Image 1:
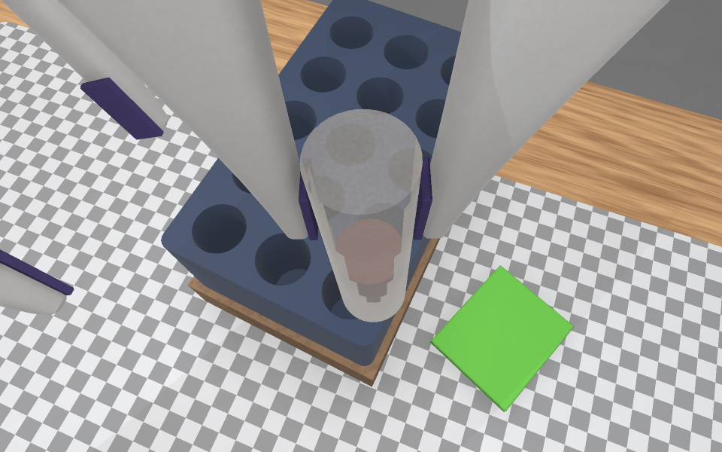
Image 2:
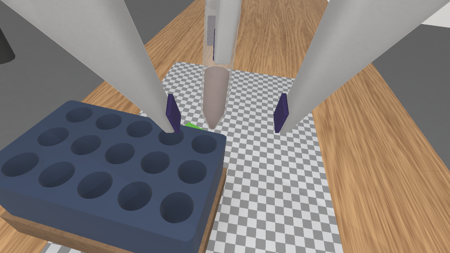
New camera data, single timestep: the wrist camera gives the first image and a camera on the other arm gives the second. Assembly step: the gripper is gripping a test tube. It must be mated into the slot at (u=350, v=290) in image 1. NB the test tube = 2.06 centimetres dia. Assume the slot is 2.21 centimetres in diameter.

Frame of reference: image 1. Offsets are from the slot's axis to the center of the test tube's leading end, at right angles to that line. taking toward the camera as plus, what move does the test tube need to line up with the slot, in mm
-8.2 mm

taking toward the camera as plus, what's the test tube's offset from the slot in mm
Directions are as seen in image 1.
+8.2 mm

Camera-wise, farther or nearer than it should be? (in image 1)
Nearer

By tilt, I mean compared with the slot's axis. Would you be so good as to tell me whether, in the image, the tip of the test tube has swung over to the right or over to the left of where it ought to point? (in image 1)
It has swung 2.3° over to the right.

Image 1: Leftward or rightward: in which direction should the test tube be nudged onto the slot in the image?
Leftward

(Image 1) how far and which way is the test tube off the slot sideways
8.7 mm right
